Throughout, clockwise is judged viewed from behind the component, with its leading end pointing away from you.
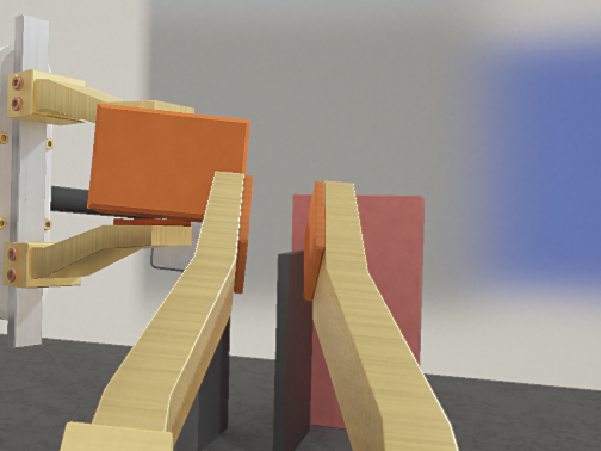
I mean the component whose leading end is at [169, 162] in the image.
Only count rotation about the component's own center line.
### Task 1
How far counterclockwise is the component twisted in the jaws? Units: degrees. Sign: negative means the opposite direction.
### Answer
+4.2
